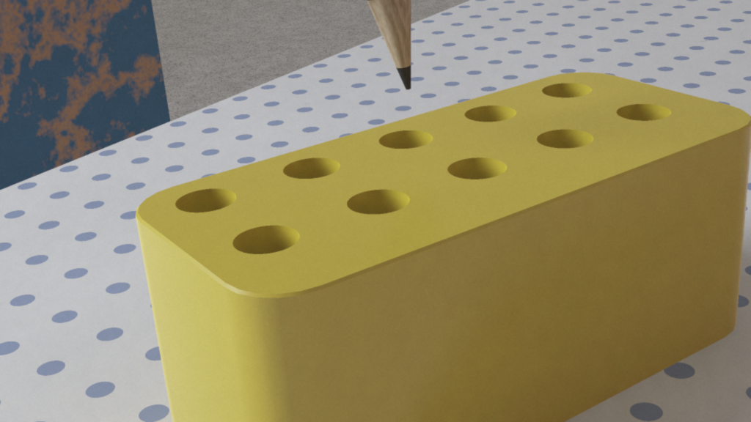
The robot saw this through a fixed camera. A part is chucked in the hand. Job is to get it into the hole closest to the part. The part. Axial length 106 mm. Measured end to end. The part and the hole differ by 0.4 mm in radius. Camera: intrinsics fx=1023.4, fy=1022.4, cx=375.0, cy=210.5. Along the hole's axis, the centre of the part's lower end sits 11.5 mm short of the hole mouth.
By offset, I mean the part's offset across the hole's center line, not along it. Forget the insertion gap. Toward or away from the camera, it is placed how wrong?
Too much toward the camera

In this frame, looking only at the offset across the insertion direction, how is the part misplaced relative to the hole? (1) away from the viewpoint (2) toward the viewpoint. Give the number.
2

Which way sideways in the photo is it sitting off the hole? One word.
right

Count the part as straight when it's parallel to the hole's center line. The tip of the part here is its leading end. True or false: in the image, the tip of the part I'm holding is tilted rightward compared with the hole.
True

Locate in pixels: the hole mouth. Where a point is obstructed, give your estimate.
(405,139)

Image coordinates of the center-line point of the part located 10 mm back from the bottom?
(398,42)

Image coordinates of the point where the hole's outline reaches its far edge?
(405,130)

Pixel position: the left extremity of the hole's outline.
(378,141)

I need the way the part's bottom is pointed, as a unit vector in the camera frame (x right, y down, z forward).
[0.21, 0.90, 0.38]

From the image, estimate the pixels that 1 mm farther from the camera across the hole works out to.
1.6

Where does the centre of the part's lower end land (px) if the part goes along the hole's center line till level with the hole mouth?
(411,141)

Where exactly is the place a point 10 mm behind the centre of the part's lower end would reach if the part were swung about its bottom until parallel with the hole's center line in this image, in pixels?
(405,41)

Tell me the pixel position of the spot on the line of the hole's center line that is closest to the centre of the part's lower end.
(402,87)
